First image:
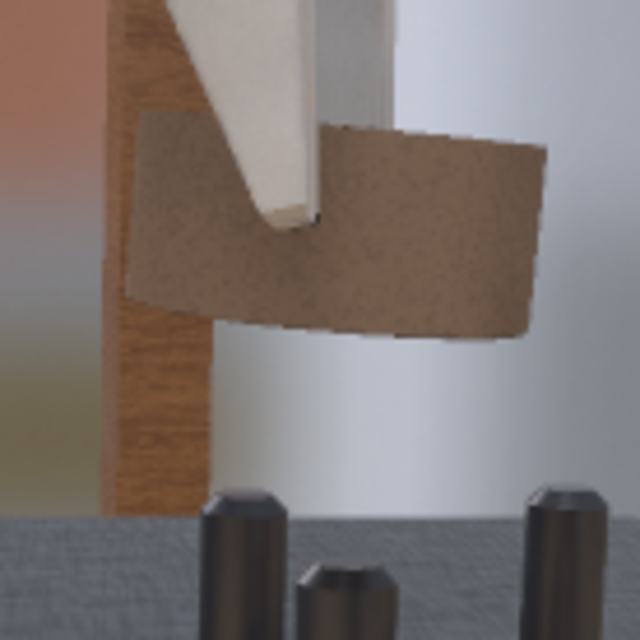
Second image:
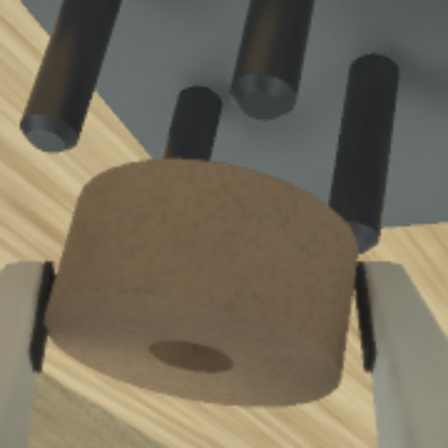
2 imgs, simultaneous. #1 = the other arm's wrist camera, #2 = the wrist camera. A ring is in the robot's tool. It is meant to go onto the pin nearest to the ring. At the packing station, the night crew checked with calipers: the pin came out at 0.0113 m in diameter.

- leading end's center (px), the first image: [326, 312]
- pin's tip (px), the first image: [347, 562]
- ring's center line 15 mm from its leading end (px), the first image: [339, 170]
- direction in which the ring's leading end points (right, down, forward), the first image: [-0.09, 0.95, 0.28]
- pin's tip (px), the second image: [260, 106]
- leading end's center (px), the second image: [216, 234]
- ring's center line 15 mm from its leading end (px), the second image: [197, 326]
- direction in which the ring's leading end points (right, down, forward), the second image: [0.18, -0.90, 0.41]
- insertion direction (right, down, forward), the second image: [0.18, -0.87, 0.46]
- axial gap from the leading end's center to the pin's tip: 27.1 mm
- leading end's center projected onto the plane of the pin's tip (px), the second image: [247, 93]
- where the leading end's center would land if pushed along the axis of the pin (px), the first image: [319, 565]

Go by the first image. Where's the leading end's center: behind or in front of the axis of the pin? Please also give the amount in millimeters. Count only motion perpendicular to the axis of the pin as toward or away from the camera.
in front, 1.9 mm

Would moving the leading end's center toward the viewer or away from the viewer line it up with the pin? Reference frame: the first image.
away

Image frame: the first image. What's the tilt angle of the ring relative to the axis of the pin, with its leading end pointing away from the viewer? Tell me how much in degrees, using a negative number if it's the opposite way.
0

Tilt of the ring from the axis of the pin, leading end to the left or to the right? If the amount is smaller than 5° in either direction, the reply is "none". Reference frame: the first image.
none

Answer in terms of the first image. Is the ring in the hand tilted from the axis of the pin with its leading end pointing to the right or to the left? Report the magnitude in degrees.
left, 3°
